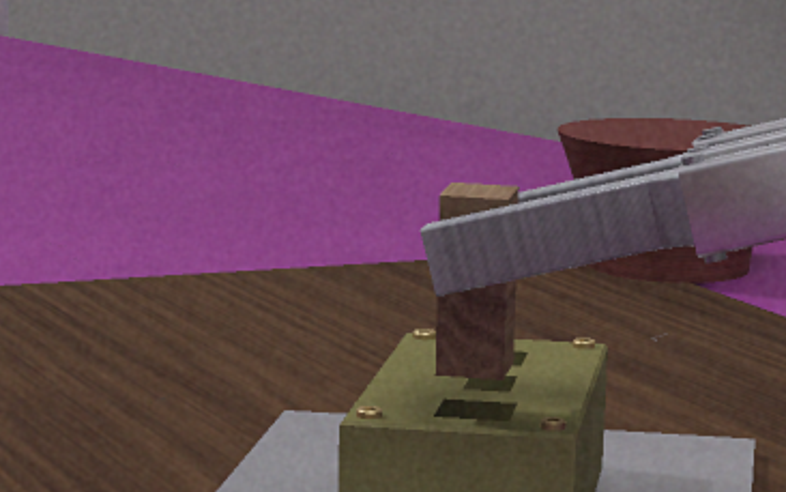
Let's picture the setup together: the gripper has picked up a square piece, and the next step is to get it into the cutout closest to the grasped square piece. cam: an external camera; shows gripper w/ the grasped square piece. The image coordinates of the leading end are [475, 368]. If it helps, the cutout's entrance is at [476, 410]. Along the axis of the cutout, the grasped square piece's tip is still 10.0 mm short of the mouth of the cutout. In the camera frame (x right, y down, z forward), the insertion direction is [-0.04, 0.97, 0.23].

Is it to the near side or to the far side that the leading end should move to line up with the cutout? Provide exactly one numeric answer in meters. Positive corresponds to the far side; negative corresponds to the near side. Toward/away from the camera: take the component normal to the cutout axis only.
0.0037
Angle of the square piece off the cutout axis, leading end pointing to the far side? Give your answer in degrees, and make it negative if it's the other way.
2
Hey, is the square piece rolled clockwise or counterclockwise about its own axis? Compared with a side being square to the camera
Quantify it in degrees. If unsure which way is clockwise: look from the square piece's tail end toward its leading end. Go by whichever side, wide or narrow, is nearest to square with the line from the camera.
9° clockwise
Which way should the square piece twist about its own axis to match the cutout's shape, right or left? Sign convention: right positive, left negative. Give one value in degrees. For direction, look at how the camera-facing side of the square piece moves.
2
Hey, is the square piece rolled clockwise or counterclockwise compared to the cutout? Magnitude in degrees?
2° clockwise
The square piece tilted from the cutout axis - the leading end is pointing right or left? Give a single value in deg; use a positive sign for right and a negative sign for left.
0
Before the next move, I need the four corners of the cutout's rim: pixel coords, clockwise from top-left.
[443, 398], [517, 403], [509, 421], [433, 416]
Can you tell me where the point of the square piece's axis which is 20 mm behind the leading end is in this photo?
[477, 278]
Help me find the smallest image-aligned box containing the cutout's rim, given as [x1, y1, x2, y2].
[433, 398, 517, 421]
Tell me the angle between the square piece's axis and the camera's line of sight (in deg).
75
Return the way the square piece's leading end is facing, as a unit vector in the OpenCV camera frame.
[-0.04, 0.96, 0.27]
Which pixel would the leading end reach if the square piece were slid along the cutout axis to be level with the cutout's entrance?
[473, 414]
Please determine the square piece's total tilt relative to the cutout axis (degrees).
2
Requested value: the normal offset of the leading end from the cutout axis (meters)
0.0038
